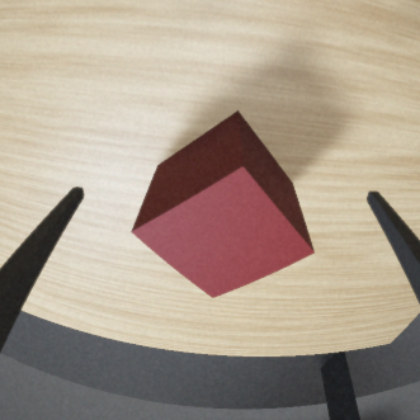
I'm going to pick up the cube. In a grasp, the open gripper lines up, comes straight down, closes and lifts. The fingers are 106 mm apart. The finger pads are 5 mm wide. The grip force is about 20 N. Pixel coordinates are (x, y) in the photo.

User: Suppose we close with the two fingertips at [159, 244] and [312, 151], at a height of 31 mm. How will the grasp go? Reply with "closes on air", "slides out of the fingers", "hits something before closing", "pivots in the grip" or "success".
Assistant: success
